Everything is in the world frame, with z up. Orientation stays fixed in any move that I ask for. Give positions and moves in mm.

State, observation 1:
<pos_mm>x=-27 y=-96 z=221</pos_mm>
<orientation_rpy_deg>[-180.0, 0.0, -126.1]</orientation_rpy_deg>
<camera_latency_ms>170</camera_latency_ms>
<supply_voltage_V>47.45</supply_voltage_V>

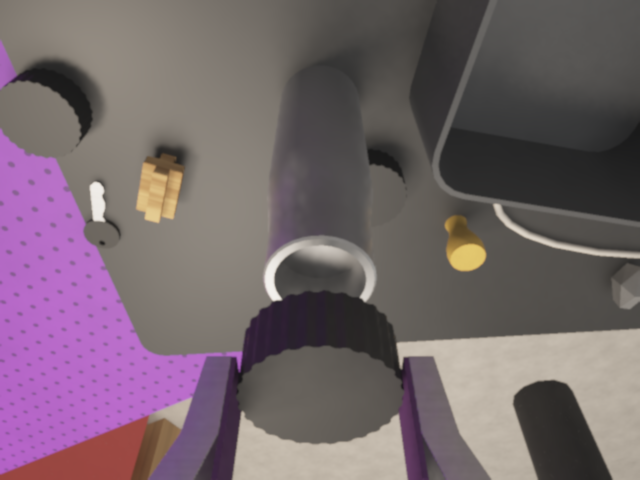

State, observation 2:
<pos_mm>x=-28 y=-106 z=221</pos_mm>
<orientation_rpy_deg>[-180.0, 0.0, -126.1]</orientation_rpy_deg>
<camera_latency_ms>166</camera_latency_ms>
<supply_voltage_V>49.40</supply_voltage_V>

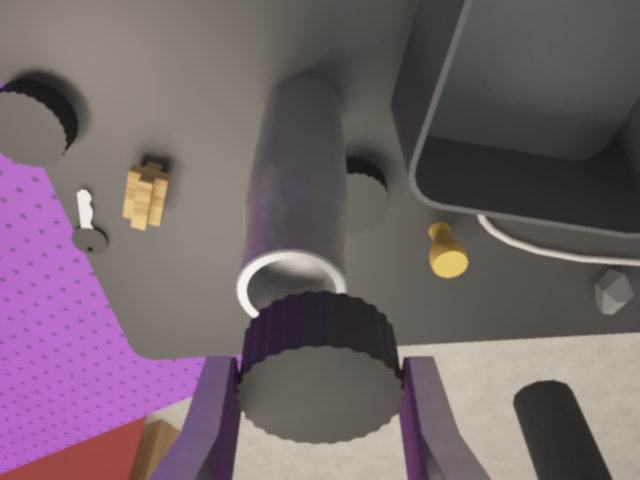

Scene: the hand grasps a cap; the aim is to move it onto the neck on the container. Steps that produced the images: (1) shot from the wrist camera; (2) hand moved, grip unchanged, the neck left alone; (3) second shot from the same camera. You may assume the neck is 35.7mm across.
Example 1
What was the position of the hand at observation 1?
x=-27 y=-96 z=221
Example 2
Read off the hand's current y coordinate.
-106 mm
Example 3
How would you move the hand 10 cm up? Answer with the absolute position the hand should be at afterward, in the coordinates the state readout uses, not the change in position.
x=-28 y=-106 z=321
